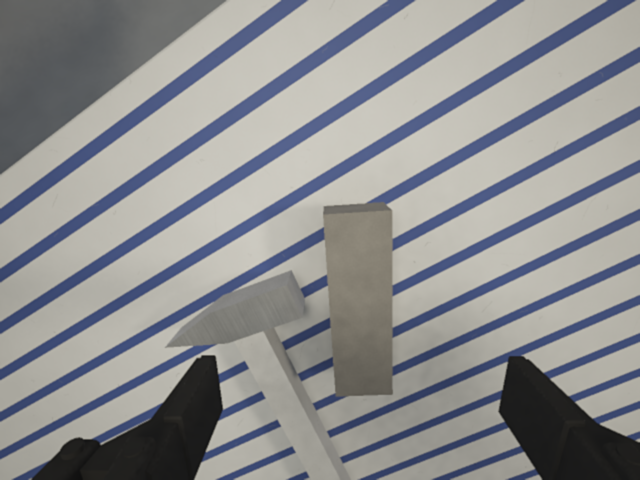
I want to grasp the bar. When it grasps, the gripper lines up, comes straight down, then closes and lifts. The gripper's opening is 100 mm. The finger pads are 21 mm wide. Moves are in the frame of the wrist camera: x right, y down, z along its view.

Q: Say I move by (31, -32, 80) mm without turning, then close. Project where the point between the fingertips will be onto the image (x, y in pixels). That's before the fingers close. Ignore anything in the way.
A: (391, 271)

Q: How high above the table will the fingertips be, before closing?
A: 17 mm

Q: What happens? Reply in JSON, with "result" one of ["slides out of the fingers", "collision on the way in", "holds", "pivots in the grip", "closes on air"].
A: {"result": "holds"}

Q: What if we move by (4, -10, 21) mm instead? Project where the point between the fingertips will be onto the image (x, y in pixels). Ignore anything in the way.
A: (361, 337)

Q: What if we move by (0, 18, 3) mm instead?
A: (358, 428)

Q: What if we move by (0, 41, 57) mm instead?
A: (345, 409)

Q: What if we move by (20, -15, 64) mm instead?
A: (379, 303)

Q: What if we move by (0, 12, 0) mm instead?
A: (359, 417)

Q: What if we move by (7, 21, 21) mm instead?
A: (368, 408)

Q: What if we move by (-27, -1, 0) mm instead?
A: (282, 379)
